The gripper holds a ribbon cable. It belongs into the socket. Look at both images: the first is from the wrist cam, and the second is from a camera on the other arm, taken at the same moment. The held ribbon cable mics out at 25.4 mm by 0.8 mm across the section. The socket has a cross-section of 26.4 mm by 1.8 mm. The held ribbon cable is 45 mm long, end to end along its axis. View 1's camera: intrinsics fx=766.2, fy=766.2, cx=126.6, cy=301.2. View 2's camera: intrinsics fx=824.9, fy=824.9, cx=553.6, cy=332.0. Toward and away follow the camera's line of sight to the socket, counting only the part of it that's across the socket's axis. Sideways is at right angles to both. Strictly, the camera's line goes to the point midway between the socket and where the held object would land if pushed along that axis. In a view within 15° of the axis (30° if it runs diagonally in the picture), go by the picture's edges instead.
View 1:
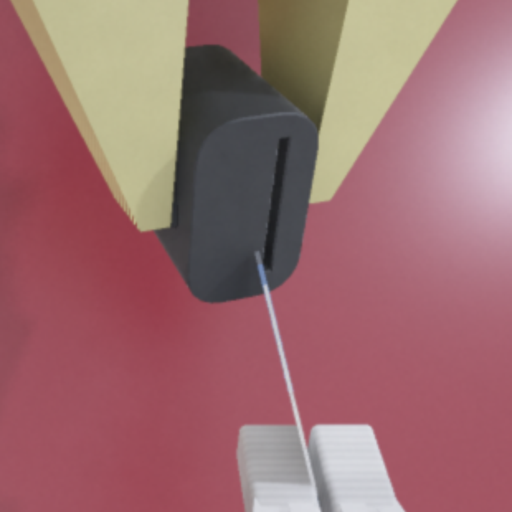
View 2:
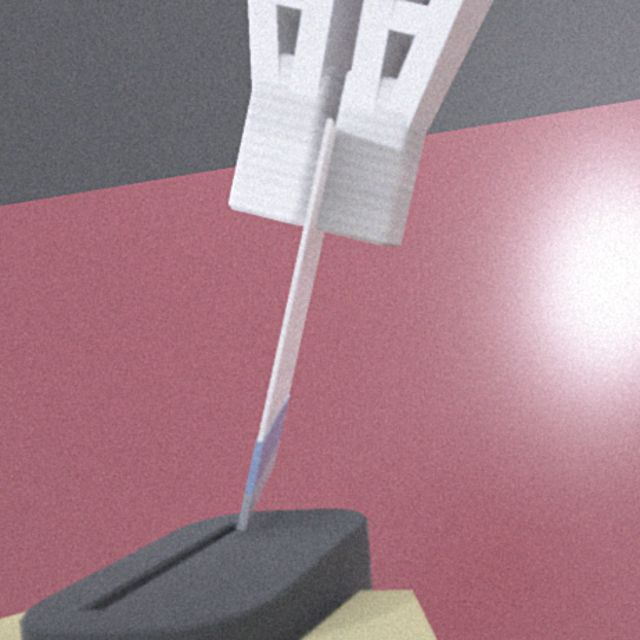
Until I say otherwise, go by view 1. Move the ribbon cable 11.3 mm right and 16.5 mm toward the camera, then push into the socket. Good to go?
No. Swing the ribbon cable's tail end 13° right and 11° away from the camera, pivoting on its leading end. Roll it 17° clockwise, as seen from its tail end. Then make that move, and slide it straight in.

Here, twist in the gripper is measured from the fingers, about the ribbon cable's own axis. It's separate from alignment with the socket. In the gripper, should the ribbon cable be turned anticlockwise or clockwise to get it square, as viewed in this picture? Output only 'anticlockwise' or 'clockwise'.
clockwise

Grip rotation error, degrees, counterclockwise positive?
+17°

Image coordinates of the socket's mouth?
(275, 209)

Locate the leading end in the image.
(270, 306)

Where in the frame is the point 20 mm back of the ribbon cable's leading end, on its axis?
(288, 380)

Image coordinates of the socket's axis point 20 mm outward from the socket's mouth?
(332, 274)

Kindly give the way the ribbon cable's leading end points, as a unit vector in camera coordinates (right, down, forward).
[0.00, -0.61, 0.80]

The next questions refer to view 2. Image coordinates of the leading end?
(258, 492)

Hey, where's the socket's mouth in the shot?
(177, 559)

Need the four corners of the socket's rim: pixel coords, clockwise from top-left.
(81, 609), (231, 522), (246, 522), (101, 608)

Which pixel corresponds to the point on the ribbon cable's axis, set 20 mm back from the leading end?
(292, 336)

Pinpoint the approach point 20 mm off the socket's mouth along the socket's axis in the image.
(161, 358)

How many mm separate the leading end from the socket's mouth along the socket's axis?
1.9 mm

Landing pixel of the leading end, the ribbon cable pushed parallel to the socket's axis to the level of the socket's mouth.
(259, 507)

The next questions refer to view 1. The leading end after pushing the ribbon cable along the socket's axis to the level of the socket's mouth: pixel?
(265, 300)

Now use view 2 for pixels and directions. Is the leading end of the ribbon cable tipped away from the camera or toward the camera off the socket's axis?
away

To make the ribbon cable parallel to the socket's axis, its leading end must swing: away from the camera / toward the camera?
toward
